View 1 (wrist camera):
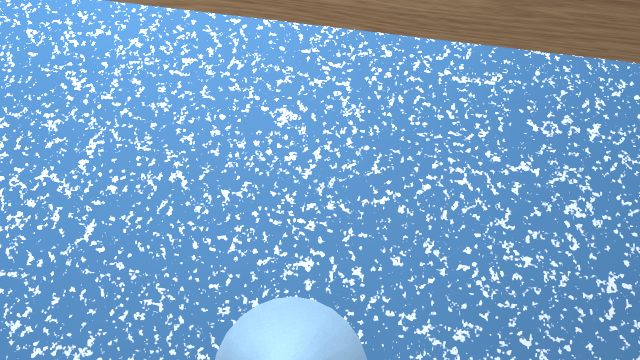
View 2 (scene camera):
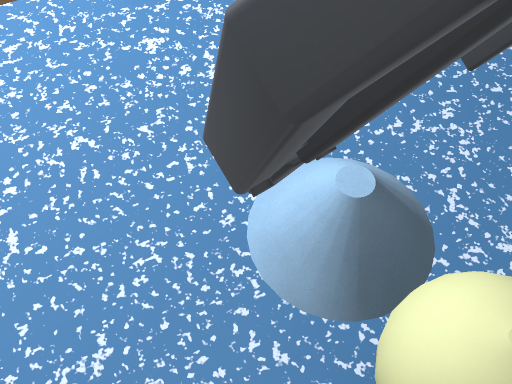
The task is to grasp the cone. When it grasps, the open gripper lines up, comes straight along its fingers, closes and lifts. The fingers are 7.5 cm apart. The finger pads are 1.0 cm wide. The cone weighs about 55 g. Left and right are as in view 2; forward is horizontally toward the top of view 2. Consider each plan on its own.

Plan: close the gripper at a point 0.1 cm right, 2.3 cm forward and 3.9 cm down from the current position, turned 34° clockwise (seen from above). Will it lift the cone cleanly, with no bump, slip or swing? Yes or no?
No

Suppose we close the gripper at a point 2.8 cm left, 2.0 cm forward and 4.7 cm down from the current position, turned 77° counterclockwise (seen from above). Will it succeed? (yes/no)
no

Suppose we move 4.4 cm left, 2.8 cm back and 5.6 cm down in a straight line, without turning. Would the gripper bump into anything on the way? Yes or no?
Yes
